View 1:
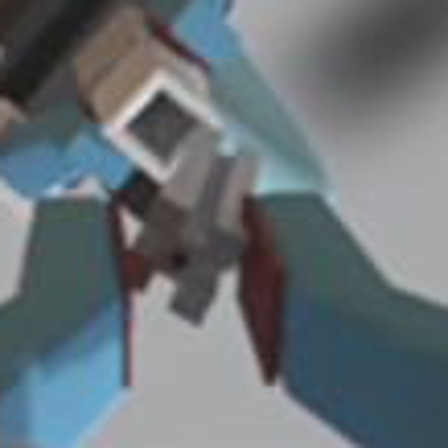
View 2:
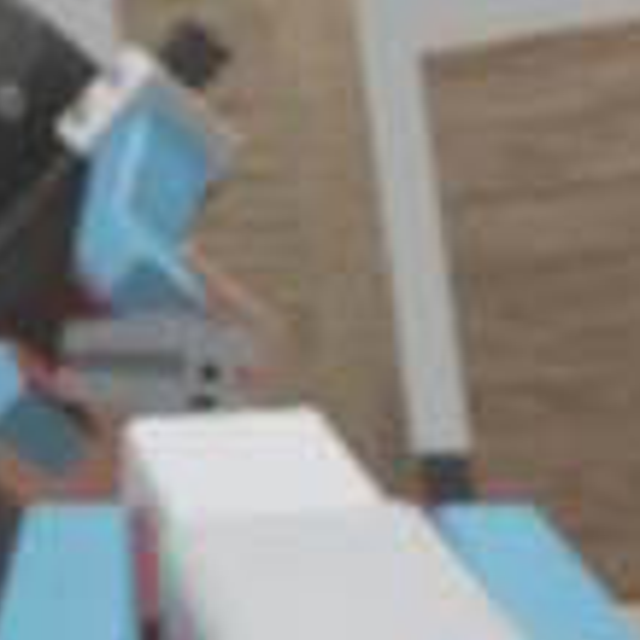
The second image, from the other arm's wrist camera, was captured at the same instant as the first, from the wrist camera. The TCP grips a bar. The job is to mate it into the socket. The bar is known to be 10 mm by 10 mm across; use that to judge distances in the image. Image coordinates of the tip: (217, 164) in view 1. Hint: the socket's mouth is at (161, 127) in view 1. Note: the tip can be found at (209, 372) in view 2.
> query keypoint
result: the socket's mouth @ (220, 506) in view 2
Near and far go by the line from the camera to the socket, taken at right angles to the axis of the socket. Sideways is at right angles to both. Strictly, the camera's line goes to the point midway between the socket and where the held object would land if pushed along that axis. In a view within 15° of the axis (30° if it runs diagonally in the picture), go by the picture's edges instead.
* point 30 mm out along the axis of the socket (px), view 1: (191, 190)
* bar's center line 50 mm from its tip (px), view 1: (193, 223)
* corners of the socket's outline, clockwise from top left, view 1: (160, 88), (202, 124), (163, 165), (121, 130)
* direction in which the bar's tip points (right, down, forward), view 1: [0.19, -0.08, 0.98]
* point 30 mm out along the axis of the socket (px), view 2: (149, 377)
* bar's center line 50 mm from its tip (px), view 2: (120, 368)
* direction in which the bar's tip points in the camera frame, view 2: [0.14, -0.02, -0.99]
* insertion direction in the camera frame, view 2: [0.15, 0.32, -0.94]
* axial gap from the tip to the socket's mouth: 27.8 mm
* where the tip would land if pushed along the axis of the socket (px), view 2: (286, 490)
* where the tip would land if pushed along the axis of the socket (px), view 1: (186, 108)
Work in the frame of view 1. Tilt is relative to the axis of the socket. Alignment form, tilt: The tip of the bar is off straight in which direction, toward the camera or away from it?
The tip is off straight by 18° away from the camera.
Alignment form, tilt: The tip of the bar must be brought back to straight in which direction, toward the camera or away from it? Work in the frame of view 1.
The tip must be brought back 18° toward the camera.
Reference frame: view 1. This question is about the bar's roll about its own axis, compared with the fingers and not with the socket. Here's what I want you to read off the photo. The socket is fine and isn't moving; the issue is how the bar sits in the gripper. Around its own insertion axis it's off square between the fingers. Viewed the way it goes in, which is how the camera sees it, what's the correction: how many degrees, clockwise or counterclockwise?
29 degrees counterclockwise
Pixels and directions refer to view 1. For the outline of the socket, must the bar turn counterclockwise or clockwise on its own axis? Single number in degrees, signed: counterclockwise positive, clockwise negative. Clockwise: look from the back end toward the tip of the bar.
-14
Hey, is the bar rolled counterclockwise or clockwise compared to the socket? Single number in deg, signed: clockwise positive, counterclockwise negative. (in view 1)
-14
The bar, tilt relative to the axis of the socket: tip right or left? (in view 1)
right
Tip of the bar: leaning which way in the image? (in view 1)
Right
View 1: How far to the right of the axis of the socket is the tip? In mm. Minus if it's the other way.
5.4
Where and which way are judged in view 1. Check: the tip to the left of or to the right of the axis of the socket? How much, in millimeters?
right, 5.4 mm
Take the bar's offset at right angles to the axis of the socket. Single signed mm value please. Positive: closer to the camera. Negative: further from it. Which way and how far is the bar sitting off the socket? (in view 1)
1.0
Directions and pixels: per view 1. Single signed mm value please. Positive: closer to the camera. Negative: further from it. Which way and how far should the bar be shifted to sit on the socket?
-1.0
